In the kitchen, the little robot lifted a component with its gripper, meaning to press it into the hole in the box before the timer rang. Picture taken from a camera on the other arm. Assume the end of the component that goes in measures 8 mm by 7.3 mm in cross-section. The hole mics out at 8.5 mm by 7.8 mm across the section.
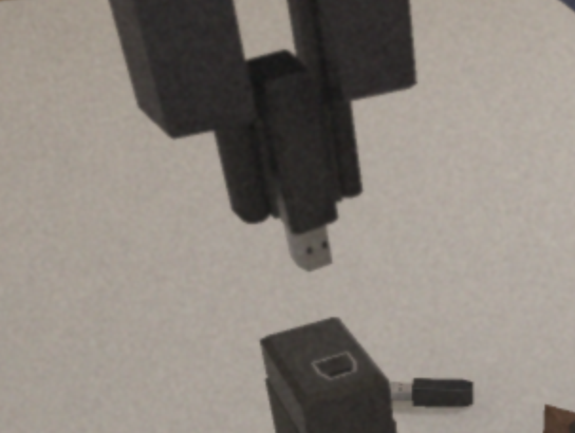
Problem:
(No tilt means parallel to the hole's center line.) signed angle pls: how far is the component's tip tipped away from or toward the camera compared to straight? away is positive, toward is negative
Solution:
+10°
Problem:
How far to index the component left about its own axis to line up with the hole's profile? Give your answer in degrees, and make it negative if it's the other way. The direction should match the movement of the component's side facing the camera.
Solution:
3
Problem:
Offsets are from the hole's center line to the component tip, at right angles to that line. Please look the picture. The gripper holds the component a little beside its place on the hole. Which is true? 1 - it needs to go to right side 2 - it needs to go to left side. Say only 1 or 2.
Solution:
1
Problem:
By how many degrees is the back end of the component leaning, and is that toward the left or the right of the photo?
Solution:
2°, toward the left.
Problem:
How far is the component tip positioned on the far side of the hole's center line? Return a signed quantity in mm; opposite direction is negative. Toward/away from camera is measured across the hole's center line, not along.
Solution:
2.1
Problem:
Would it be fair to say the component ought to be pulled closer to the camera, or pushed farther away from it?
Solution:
pulled
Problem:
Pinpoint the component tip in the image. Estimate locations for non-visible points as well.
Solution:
(314, 260)
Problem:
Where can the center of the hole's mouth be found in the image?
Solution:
(336, 366)
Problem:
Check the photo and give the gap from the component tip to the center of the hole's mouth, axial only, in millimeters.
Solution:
27.4 mm
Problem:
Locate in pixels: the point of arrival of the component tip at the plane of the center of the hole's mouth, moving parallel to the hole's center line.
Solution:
(328, 362)
